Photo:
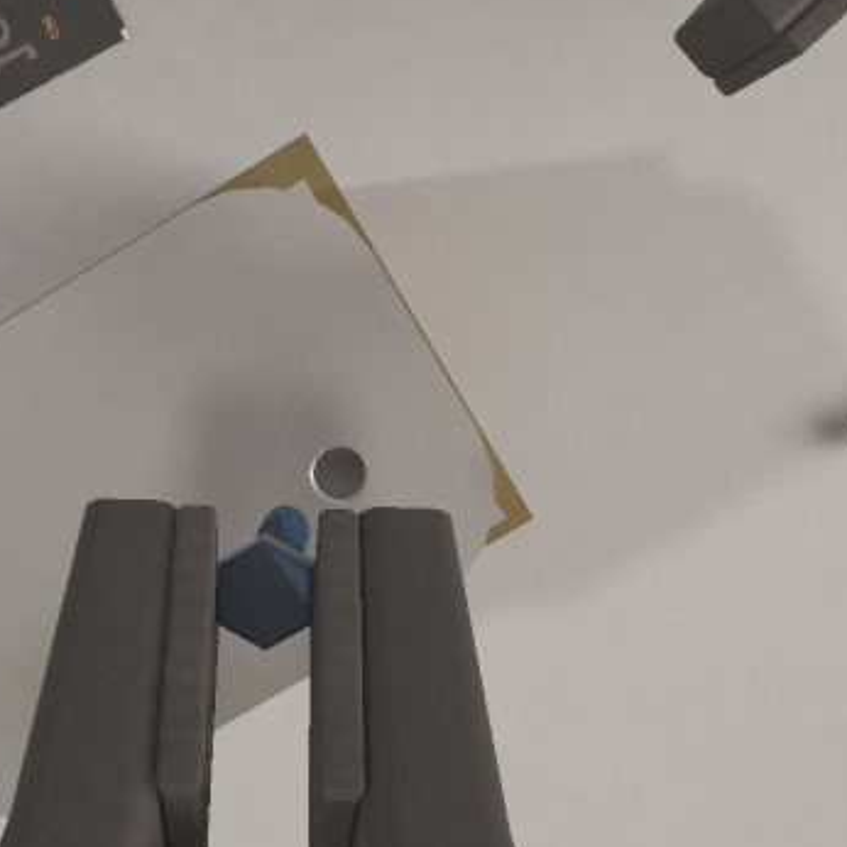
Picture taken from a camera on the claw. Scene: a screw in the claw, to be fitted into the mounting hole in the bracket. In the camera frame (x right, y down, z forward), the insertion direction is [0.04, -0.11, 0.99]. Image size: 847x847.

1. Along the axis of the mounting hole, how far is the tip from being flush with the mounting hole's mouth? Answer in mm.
Can't tell exactly when looking along the axis: probably 21 to 35 mm. A look from the side would help.
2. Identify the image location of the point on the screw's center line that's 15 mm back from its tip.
(274, 565)
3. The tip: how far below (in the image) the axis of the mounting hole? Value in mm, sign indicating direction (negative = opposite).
1.0
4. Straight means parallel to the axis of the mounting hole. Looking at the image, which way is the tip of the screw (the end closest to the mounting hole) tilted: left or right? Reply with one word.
right
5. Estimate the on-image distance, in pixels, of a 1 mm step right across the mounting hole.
9.8
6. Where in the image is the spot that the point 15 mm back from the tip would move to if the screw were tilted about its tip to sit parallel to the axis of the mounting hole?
(288, 565)
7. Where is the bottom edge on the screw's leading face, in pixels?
(285, 551)
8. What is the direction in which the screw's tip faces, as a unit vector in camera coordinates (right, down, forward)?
[0.10, -0.11, 0.99]
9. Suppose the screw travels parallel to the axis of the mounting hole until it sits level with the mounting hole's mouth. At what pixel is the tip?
(283, 483)
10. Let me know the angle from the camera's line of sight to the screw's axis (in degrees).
10
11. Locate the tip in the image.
(286, 528)
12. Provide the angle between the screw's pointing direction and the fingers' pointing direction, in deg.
47
